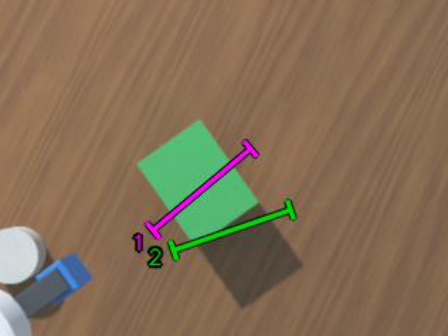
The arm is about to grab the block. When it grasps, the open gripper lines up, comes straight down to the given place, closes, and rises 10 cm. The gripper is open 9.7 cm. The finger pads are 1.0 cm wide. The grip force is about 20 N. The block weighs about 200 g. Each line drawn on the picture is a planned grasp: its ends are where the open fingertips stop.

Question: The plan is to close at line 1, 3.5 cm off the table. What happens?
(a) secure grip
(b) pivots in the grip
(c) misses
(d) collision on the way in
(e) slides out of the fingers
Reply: a
